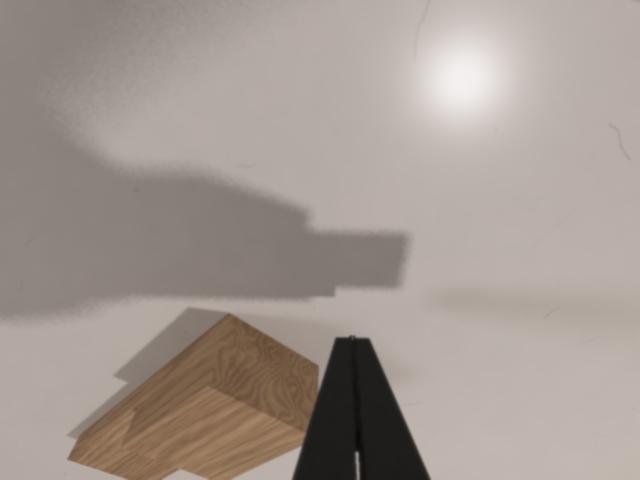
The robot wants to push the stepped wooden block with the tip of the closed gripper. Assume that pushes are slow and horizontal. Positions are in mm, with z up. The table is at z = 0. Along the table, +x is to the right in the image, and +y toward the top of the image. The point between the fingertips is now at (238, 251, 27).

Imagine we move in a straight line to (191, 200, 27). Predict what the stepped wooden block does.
It slides along with almost no turn.

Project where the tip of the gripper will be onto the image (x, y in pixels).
(236, 417)

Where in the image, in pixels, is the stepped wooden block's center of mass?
(194, 417)

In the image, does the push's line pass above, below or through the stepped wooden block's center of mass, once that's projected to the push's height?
Through it
